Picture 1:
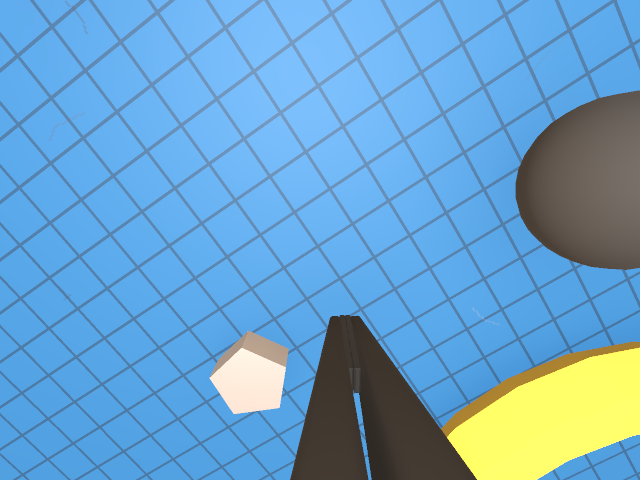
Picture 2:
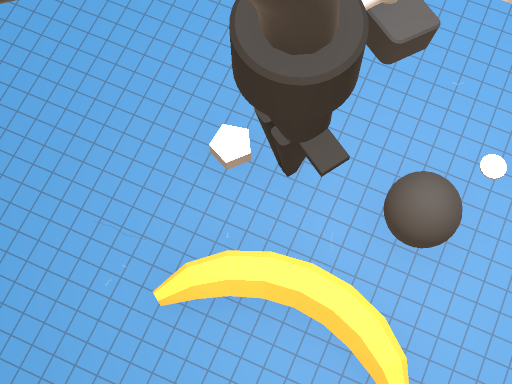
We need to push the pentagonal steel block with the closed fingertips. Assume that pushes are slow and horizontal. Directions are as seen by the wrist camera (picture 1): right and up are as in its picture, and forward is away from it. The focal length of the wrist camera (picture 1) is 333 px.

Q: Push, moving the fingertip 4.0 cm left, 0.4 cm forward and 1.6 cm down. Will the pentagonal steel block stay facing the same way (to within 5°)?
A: No
